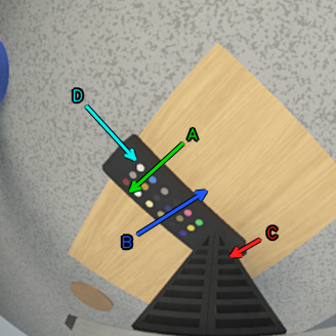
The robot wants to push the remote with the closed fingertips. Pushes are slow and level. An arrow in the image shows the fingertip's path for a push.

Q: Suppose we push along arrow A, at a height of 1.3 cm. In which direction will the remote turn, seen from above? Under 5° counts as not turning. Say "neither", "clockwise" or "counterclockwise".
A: counterclockwise
